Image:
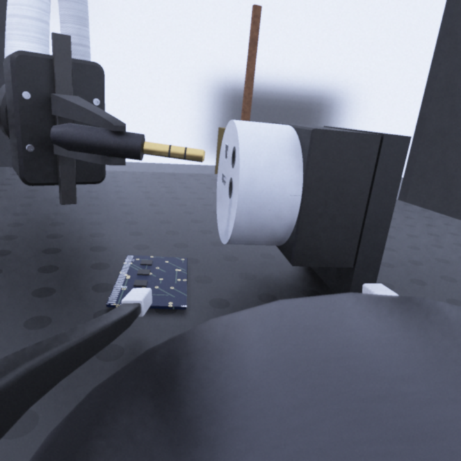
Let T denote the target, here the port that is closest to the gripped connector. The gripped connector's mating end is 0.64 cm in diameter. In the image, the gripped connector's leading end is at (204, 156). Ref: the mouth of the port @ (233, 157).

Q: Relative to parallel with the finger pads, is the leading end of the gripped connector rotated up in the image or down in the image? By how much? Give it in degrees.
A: Down, 3 degrees
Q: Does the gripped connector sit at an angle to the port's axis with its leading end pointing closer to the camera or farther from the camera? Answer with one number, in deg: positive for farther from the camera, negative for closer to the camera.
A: -6
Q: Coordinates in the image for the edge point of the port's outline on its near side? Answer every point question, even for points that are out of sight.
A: (235, 157)
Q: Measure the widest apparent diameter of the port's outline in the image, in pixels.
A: 14 px
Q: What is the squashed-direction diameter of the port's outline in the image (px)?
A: 3 px
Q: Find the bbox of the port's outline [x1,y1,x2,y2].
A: [232, 150, 235, 164]
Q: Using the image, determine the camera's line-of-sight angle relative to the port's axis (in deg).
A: 79 degrees
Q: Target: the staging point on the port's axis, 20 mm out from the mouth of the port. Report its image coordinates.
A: (194, 154)
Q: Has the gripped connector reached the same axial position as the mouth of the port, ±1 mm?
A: No
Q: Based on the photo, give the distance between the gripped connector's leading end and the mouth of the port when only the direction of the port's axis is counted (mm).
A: 15.1 mm
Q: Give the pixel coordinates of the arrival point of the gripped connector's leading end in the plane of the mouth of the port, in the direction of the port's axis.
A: (235, 158)
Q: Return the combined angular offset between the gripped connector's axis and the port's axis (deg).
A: 7 degrees
